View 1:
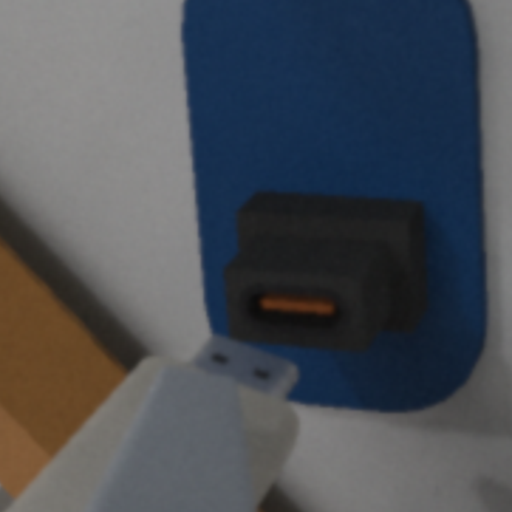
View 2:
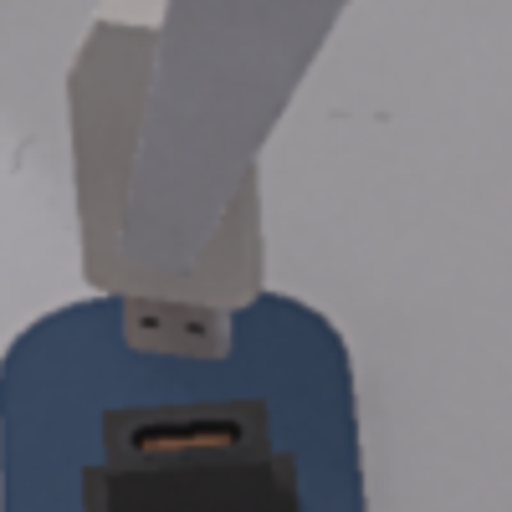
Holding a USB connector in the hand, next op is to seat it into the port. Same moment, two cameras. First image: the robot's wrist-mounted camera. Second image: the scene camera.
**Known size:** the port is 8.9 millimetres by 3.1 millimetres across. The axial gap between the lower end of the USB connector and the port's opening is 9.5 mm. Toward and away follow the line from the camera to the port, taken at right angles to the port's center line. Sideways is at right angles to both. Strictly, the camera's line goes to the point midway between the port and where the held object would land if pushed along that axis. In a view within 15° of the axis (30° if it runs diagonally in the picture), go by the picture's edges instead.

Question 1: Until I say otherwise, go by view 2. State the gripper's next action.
Turn the USB connector 16.8 degrees counterclockwise, as seen from its back end. Then push it straight in.
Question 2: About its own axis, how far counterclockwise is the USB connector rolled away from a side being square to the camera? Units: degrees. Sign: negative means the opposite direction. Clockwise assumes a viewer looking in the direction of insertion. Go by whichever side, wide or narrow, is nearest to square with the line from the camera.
-16.7
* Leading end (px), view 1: (253, 359)
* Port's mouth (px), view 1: (293, 310)
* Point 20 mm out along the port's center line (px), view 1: (202, 427)
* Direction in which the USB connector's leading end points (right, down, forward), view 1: [0.24, -0.26, 0.94]
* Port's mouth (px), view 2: (186, 435)
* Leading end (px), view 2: (179, 345)
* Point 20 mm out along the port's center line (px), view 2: (173, 246)
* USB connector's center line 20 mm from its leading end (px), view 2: (164, 154)
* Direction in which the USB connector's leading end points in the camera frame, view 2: [0.05, 0.72, 0.69]
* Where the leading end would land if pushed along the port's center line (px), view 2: (185, 433)
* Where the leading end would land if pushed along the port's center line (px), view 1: (293, 308)
